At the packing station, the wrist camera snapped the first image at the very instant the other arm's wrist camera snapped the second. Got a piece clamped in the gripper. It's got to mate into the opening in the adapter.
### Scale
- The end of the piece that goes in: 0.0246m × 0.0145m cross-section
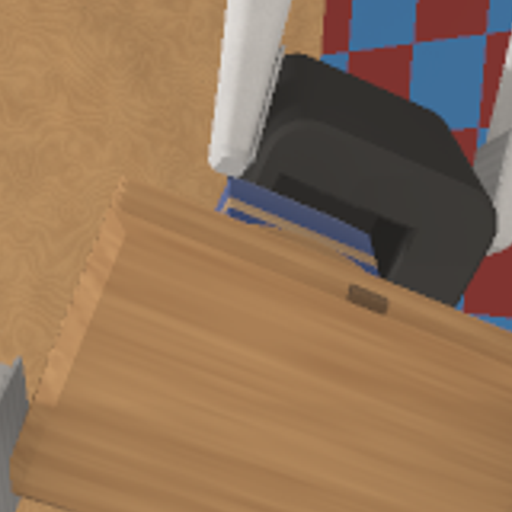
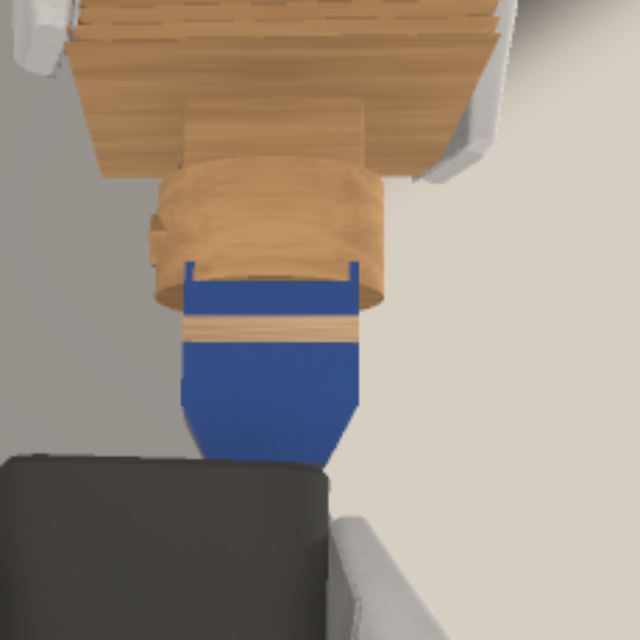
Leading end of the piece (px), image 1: (281, 225)
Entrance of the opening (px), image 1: (330, 242)
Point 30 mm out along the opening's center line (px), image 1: (343, 321)
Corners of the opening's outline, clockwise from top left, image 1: (281, 178), (413, 232), (375, 302), (248, 252)
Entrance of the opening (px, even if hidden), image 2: (200, 477)
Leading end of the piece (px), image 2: (265, 466)
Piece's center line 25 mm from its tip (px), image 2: (268, 302)
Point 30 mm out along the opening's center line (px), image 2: (206, 280)
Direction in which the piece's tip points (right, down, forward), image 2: [-0.03, 0.99, -0.14]
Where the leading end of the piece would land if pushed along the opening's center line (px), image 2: (265, 479)
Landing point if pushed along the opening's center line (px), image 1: (280, 221)
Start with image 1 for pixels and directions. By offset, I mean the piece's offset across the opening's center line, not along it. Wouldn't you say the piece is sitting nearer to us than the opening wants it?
Yes
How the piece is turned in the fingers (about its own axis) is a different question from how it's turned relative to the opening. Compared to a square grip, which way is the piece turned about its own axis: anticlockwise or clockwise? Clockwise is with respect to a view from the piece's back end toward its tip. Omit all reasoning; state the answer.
Clockwise
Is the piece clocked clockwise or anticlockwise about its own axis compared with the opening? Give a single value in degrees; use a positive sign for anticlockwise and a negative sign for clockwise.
-1
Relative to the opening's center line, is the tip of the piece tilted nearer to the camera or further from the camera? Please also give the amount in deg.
1° nearer
